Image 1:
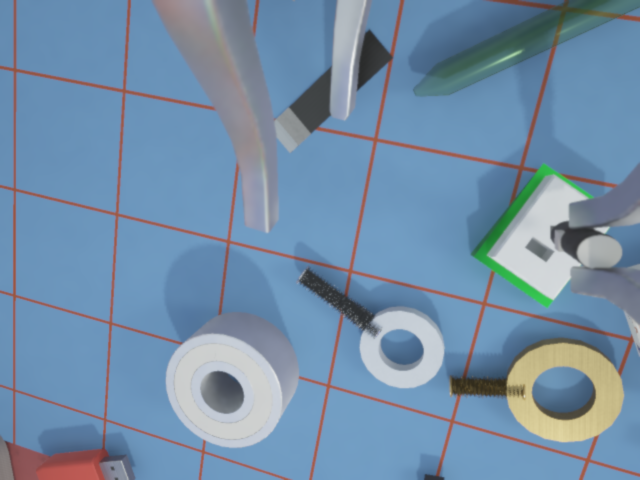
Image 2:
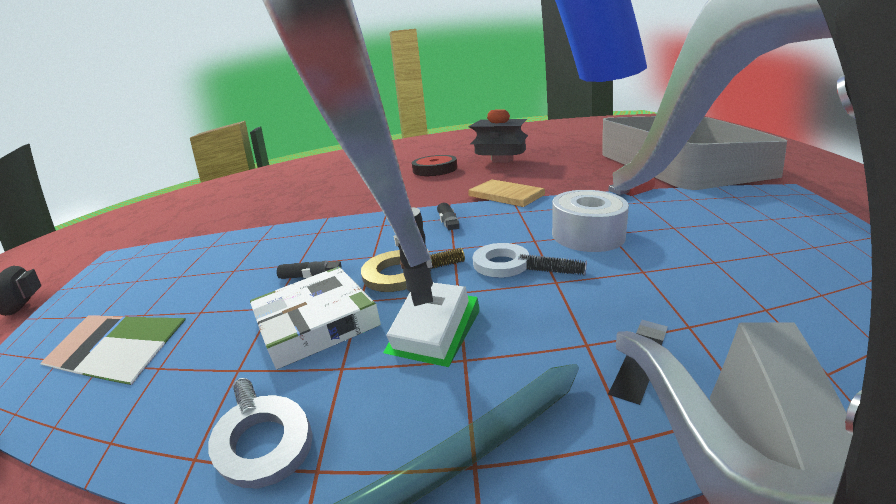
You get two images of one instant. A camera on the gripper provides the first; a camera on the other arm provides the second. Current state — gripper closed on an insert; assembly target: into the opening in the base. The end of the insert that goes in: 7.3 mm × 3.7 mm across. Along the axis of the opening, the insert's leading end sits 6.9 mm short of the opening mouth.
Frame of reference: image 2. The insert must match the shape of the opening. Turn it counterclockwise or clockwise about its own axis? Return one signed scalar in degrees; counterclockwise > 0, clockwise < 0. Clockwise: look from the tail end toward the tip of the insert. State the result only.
-36

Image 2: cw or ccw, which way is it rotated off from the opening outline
ccw

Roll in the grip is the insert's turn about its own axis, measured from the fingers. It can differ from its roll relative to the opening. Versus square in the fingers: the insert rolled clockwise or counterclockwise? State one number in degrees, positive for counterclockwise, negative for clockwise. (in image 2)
-1

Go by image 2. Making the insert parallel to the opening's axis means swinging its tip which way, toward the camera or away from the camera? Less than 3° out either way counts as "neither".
Away

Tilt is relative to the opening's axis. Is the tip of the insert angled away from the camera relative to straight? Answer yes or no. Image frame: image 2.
no

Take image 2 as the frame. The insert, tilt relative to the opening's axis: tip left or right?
Left

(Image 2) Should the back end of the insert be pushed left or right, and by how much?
Left, 5°

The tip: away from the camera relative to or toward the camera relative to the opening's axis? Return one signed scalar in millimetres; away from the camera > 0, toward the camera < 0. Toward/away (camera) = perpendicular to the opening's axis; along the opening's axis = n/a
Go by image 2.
-5.6

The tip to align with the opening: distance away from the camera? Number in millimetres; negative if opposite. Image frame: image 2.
5.6

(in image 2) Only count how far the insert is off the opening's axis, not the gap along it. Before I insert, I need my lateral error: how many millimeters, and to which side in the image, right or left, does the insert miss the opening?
4.4 mm, left

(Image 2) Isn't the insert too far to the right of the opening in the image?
No
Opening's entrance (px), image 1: (539, 249)
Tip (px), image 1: (563, 231)
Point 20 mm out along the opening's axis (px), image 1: (560, 255)
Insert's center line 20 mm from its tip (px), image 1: (580, 241)
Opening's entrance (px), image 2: (434, 300)
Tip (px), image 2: (422, 301)
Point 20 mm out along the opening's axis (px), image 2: (423, 262)
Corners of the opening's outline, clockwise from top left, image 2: (427, 295), (445, 297), (441, 305), (423, 302)
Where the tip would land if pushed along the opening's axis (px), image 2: (426, 313)
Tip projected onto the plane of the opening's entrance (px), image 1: (556, 230)

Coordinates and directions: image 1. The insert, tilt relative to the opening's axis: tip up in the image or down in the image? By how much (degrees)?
6° up

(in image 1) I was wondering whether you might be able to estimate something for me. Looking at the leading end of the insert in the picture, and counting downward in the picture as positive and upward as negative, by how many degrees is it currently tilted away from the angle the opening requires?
-6°
